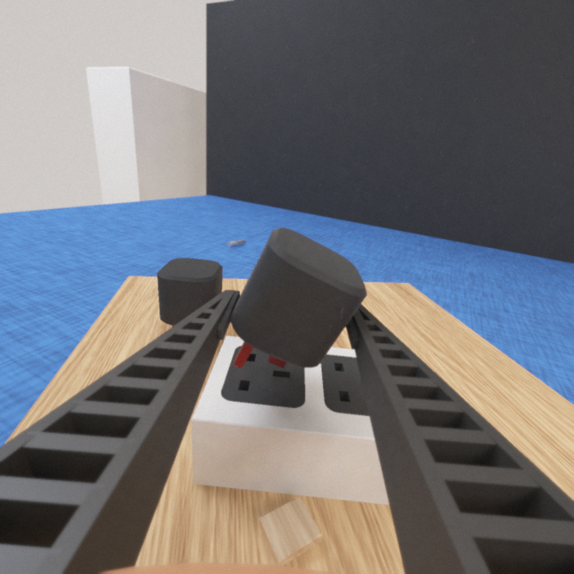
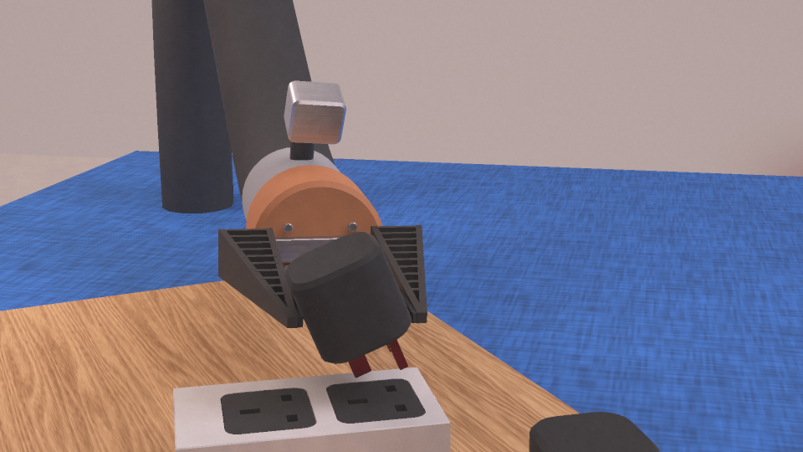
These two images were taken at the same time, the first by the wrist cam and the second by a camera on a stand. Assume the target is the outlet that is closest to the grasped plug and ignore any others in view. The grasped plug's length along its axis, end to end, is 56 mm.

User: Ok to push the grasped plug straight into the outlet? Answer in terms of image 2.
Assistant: Not yet. Swing the grasped plug's rear end 21° right and 4° farther from the camera, pivoting on its tip. Move the grasped plug 2 mm left and 6 mm closer to the camera. Then guide it straight in.
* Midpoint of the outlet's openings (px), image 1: (266, 372)
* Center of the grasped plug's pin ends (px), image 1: (261, 356)
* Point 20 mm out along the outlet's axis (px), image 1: (269, 338)
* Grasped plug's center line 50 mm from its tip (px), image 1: (313, 267)
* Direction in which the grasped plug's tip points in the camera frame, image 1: [-0.46, 0.81, 0.36]
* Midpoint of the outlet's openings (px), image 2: (374, 400)
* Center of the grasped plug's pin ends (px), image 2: (378, 366)
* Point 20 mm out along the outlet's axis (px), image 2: (373, 357)
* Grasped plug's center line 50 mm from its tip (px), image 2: (335, 268)
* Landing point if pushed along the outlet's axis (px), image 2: (378, 394)
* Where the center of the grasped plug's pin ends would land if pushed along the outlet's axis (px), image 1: (259, 379)
